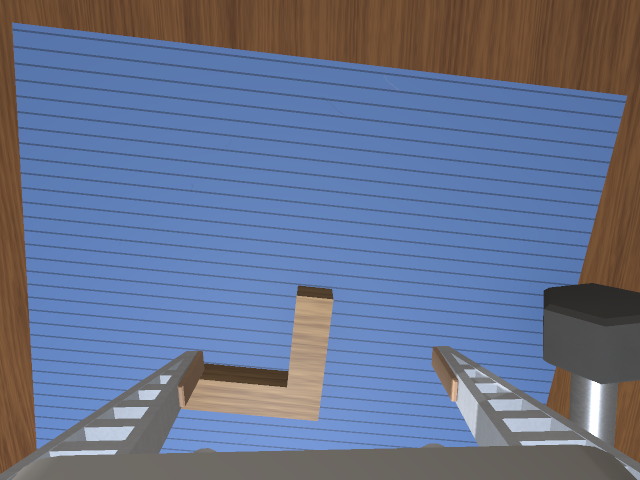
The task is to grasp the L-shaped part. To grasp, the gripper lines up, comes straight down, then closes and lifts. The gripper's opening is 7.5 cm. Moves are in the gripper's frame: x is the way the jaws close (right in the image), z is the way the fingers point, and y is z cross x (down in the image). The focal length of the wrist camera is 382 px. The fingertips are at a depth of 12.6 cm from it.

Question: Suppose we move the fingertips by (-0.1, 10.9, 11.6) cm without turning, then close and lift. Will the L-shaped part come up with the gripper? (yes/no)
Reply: no

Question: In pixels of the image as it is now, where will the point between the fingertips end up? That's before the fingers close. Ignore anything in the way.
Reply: (317, 416)
